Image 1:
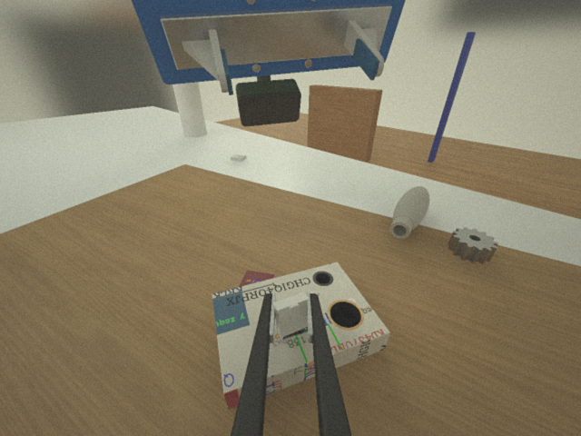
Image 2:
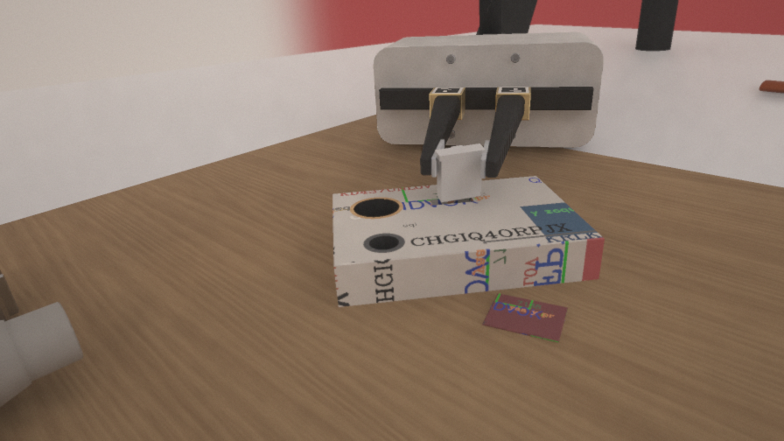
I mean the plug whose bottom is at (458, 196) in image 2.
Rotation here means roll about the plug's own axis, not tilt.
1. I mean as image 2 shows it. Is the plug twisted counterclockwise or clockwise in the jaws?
Counterclockwise

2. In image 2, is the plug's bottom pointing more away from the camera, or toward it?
Away

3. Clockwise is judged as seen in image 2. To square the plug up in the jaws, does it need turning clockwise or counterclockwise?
Clockwise

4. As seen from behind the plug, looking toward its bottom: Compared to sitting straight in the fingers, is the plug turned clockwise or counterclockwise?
Counterclockwise
